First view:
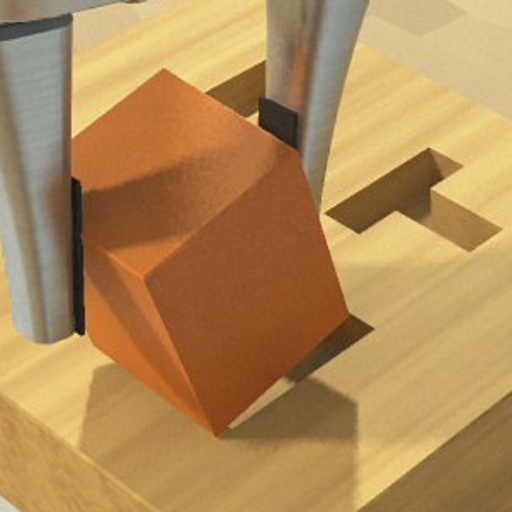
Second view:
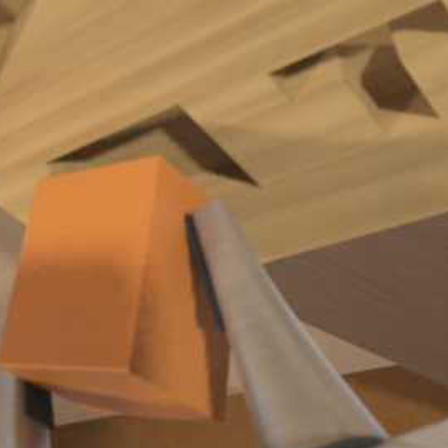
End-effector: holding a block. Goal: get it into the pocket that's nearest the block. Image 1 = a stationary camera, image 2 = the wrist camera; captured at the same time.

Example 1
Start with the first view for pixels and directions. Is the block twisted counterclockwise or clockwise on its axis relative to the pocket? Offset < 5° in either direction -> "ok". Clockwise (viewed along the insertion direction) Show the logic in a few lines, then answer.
Across its leading end, its midline runs from (153, 392) to (287, 274)
Matched to the pocket, that would run from (154, 392) to (287, 274)
So it's rolled about 0°
Final answer: ok
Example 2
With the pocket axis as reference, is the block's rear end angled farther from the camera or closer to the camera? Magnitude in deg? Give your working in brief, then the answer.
Leading end at (222, 332)
30 mm back along its center line: (167, 200)
If it were straight, that would be at (196, 171)
The difference has a component of 20.8 px closer to the camera
At about 4.28 px/mm, that's 20.8 / 4.28 = 4.9 mm
Its rear end leans asin(4.9 / 30) = 9° that way, so its leading end points farther from the camera
Final answer: Closer, 9°
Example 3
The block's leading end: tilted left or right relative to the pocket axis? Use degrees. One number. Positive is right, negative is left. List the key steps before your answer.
Leading end at (222, 332)
30 mm back along its center line: (167, 200)
If it were straight, that would be at (196, 171)
The difference has a component of 32.9 px left
At about 7.42 px/mm, that's 32.9 / 7.42 = 4.4 mm
Its rear end leans asin(4.4 / 30) = 8° that way, so its leading end points right
Final answer: 8
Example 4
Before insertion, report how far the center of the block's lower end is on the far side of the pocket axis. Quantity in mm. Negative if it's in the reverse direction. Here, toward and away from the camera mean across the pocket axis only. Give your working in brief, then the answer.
The first view: leading end at (222, 332), pocket at (240, 334)
The second view: leading end at (137, 199), pocket at (152, 175)
Let g be the gap along the axis, d the offset away from the first view's camera, and s the offset to the right in the first view
s ≈ -2.7 mm
In the first view it looks 0.8 mm out along the axis: 0.75 g + 0.66 d = 0.8
In the second view it looks 4.6 mm out along the axis: 0.8 g - 0.6 d + 0.04 s = 4.6
Solving: g = 3.7 mm, d = -3.0 mm
Final answer: -3.0
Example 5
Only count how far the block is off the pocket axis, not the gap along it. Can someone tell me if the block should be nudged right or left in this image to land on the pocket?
It should be nudged right.
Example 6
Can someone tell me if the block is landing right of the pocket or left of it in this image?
It's landing left of it.
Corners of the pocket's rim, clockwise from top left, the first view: (104, 340), (248, 250), (375, 328), (231, 429)
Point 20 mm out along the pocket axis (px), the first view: (225, 232)
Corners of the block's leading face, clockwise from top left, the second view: (37, 177), (160, 153), (240, 222), (119, 236)
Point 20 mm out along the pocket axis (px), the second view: (155, 267)
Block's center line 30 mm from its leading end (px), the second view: (113, 354)
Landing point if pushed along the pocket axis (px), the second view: (137, 184)
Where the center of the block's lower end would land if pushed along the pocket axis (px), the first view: (225, 349)
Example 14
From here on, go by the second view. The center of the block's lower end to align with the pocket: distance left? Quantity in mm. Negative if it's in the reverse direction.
-2.9
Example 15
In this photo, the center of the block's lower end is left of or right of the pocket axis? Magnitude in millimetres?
Left, 2.9 mm
